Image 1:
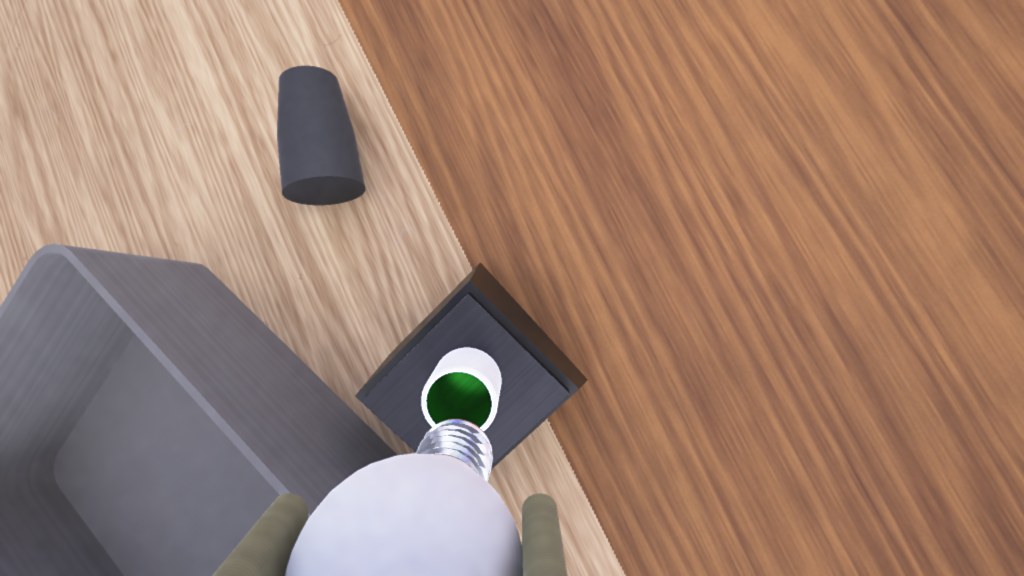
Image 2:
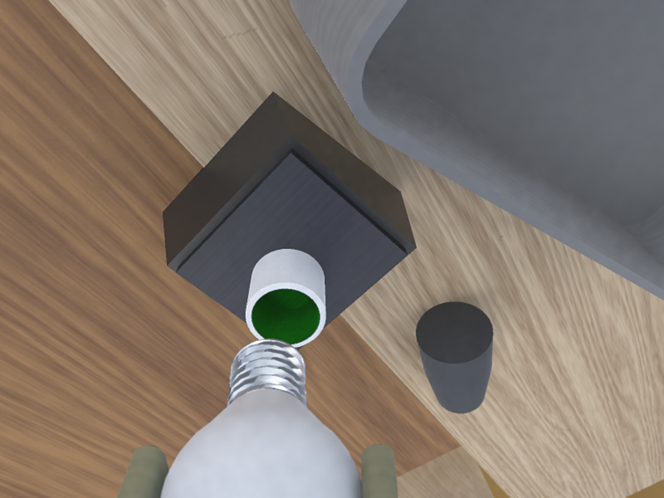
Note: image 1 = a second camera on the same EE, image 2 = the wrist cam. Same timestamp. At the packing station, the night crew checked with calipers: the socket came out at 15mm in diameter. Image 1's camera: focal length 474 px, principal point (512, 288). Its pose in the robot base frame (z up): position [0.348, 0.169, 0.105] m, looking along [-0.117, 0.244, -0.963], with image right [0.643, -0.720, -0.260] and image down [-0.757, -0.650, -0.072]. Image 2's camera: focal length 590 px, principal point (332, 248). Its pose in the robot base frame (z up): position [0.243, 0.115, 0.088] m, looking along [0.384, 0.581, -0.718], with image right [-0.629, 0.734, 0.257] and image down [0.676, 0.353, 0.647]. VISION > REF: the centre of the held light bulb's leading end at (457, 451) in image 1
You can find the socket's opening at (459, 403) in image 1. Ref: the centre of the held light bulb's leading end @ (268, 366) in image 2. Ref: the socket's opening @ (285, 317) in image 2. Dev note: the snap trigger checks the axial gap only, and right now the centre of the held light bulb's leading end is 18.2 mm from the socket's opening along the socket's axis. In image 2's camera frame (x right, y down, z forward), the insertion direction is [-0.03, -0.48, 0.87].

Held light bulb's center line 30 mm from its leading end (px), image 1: (412, 569)
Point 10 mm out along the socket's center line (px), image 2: (283, 346)
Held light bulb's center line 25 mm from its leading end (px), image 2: (264, 474)
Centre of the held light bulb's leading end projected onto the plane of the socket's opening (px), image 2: (273, 310)
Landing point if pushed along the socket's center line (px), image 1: (469, 411)
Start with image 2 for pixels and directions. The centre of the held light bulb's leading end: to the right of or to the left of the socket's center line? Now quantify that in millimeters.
Left, 2.7 mm
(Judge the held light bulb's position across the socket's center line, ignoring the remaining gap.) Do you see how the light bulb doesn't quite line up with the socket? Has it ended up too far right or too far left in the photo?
It's ended up too far left.
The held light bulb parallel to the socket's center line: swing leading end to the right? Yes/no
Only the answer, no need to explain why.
Yes
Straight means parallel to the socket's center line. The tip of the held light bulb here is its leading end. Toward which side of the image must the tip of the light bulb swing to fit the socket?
Right
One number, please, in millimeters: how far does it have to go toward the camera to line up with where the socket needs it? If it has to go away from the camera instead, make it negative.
-1.6 mm
